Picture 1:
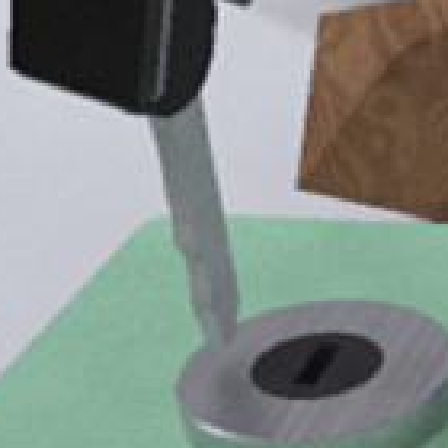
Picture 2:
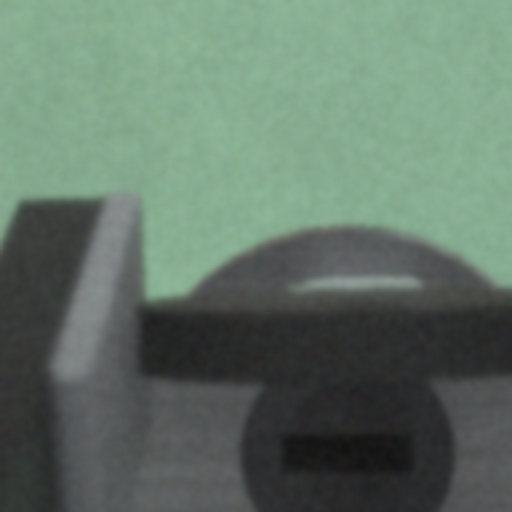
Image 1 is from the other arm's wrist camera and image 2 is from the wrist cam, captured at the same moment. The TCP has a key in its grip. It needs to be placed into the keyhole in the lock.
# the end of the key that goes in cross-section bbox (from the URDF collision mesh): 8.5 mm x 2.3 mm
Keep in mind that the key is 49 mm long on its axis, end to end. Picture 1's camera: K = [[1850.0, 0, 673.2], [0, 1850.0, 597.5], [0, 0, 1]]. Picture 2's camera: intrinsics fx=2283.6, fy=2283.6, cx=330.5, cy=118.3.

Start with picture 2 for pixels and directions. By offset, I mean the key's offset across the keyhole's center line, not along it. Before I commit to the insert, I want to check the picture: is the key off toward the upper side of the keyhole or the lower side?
It's off toward the upper side in the picture.

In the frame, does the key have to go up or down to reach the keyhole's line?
It has to go down in the frame.

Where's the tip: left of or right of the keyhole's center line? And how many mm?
0 mm

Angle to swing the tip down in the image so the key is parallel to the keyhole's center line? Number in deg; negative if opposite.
1

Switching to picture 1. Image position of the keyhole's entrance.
[317, 365]

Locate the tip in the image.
[220, 341]

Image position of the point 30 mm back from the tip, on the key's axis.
[167, 73]

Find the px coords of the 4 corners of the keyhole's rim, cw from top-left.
[319, 344], [342, 345], [314, 387], [291, 385]

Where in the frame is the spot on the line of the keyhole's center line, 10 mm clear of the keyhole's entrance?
[301, 282]

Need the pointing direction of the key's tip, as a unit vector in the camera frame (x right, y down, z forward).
[0.03, 0.81, 0.59]

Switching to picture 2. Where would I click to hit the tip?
[347, 294]

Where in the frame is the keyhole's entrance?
[347, 454]

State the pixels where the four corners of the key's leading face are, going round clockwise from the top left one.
[328, 278], [366, 277], [367, 311], [328, 312]

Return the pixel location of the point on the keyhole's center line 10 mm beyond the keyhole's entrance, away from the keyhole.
[346, 470]

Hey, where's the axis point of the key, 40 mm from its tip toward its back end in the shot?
[363, 333]

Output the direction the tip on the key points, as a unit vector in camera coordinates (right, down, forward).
[-0.01, 0.03, 1.00]

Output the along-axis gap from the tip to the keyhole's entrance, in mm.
2 mm

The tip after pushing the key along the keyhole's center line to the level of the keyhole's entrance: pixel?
[347, 293]

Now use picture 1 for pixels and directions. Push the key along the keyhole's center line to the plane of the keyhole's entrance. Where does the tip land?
[224, 359]

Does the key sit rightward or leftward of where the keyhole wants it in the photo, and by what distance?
Leftward, 10 mm

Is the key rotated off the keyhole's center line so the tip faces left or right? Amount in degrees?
left, 1°

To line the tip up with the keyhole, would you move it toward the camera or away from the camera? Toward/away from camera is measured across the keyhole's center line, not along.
toward
